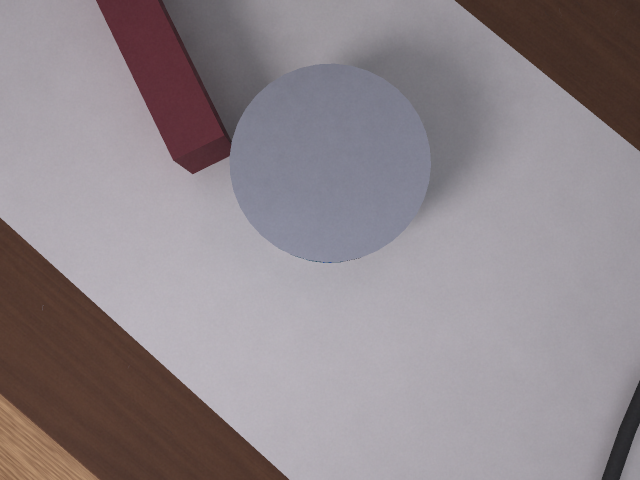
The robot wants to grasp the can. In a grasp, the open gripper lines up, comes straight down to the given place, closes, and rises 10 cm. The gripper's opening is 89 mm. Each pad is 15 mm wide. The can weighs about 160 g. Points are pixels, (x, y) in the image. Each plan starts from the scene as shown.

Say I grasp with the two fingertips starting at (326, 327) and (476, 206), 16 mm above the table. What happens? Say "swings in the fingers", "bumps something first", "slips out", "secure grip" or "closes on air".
closes on air

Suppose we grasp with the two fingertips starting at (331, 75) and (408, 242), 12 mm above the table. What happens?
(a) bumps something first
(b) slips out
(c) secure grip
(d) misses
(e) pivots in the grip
c
